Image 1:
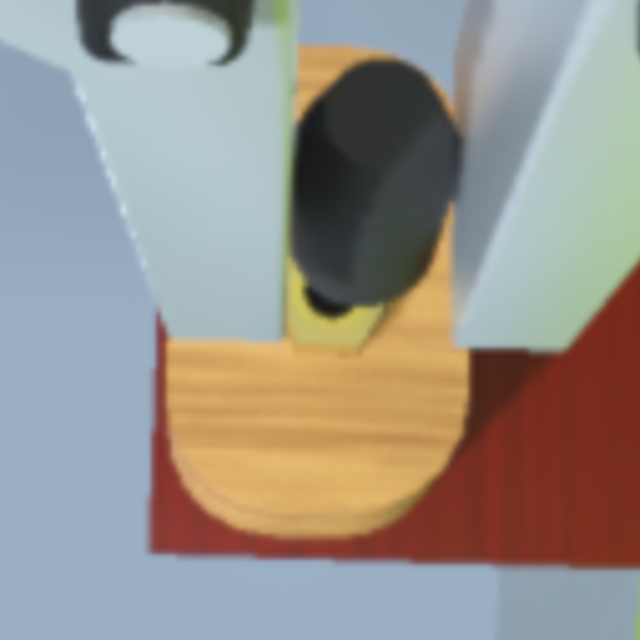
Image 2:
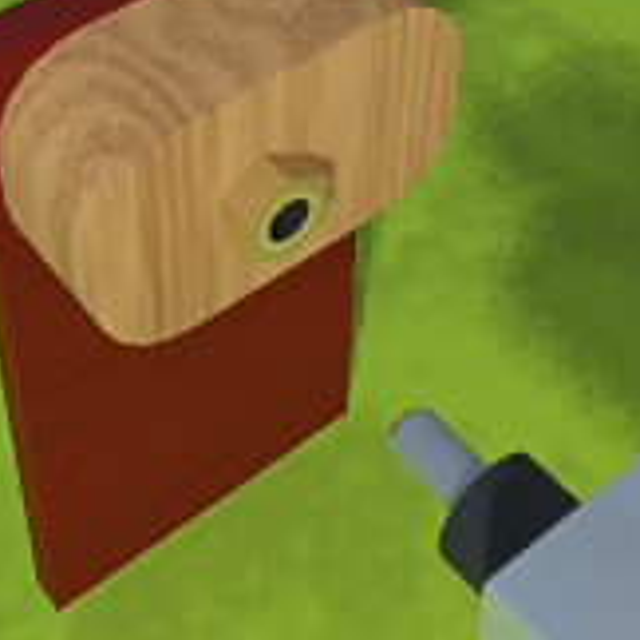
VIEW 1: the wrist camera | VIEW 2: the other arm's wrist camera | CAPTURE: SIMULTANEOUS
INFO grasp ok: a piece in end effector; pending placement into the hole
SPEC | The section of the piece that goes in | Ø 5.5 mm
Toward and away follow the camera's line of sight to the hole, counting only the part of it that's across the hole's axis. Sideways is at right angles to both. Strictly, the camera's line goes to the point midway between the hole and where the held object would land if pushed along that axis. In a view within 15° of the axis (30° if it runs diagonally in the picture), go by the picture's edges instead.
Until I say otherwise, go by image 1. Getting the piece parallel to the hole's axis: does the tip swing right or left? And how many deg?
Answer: left, 2 deg
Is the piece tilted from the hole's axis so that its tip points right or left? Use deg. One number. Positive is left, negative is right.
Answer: -2
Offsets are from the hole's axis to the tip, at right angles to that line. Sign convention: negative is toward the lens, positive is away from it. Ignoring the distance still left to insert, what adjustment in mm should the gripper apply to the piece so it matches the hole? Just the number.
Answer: 7
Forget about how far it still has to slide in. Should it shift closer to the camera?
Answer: No
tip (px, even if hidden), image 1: (355, 277)
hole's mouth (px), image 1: (331, 292)
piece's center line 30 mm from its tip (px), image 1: (378, 140)
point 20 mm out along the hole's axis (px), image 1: (348, 226)
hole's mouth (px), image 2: (288, 220)
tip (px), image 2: (404, 425)
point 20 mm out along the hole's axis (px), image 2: (413, 342)
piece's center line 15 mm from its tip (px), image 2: (518, 537)
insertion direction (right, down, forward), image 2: [-0.62, -0.49, 0.61]
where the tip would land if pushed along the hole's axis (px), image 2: (236, 252)
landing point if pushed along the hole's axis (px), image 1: (331, 357)
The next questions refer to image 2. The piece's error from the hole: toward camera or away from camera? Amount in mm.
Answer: Toward camera, 3 mm.
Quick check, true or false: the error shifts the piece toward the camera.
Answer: True
